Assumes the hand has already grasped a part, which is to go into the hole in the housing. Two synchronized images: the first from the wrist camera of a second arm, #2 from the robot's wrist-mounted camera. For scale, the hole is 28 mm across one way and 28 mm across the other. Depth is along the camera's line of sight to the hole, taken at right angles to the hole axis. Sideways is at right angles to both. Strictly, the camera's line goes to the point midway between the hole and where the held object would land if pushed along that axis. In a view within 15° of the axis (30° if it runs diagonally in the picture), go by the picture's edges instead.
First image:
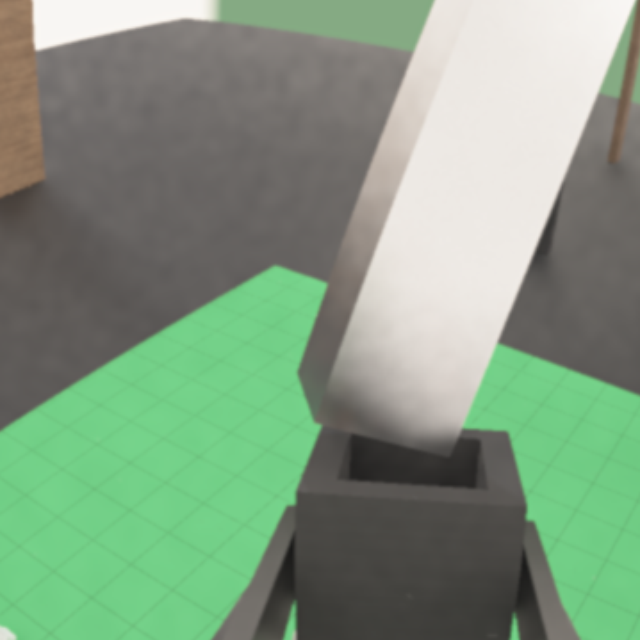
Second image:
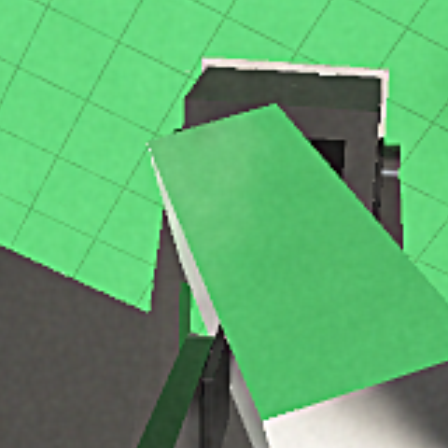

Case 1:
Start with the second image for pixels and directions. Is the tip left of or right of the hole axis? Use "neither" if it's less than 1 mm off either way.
left

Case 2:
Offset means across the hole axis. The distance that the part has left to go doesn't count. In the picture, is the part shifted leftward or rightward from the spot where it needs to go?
It's shifted leftward.

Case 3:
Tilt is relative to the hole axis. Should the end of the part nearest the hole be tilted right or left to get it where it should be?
right

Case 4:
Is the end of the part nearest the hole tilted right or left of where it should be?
left

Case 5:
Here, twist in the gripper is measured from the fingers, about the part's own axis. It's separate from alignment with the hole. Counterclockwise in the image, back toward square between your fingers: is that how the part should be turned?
No

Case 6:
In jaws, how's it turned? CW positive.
-16°

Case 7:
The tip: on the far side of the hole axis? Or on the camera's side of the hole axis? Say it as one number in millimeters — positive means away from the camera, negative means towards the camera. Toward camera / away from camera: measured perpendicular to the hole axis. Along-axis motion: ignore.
-2

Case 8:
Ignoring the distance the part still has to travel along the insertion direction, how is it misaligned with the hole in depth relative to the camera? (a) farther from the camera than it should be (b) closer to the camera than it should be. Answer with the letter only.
b

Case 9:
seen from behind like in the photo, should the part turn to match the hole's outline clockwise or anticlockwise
clockwise

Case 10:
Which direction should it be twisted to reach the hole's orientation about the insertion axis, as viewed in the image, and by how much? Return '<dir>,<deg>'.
clockwise,16
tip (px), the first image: (369, 413)
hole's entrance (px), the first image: (414, 457)
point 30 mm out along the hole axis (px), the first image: (424, 310)
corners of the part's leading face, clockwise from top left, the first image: (296, 372), (414, 404), (449, 457), (313, 423)
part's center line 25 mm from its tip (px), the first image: (412, 298)
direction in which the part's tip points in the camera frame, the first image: [-0.36, 0.89, 0.27]
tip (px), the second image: (227, 184)
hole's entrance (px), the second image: (276, 199)
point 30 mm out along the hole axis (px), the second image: (261, 246)
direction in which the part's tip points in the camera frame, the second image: [-0.30, -0.30, 0.91]
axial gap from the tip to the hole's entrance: 7 mm
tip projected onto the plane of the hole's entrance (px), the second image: (232, 174)
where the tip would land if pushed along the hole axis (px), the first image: (367, 446)
